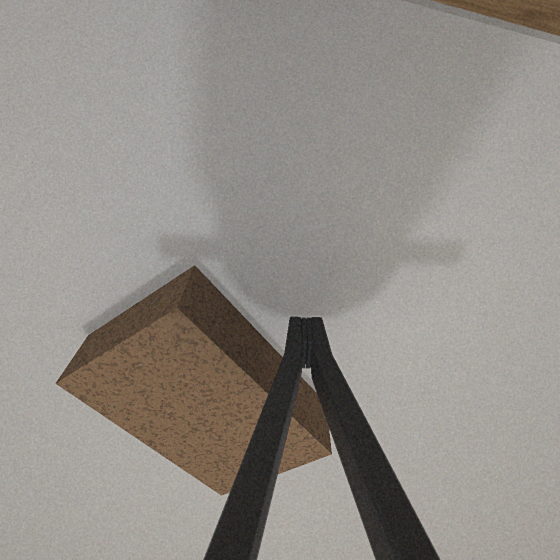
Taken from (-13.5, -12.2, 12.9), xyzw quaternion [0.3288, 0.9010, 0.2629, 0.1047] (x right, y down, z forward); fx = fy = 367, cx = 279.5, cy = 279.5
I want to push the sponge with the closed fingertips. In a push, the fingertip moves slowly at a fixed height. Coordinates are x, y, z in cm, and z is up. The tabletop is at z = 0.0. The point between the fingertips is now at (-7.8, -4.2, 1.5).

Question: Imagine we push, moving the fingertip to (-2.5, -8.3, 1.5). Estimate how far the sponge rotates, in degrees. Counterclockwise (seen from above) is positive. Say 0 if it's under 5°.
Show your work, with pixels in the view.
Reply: The push goes from (305, 330) to (142, 335).
In the view, it goes mostly left.
The center of mass is at (209, 394).
The push's line passes above the center of mass.
Pushing left, above the center of mass, turns it counterclockwise.
Answer: 33

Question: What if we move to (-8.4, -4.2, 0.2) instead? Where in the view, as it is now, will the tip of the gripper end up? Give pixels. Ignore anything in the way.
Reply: (314, 304)
